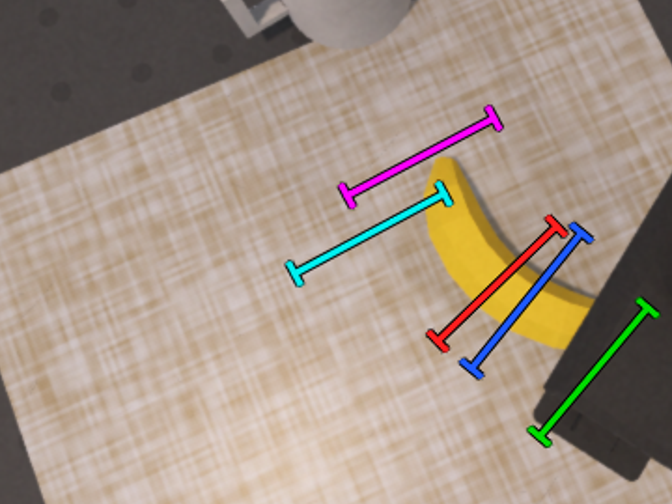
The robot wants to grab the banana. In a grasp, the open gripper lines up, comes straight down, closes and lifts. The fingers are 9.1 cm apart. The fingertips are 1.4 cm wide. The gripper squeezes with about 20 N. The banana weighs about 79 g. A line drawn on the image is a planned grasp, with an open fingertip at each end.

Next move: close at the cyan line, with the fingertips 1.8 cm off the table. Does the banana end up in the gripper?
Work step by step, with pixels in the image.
Open fingertips: (294, 273) and (443, 193)
Way in: a finger hits the banana at (449, 199).
Answer: No
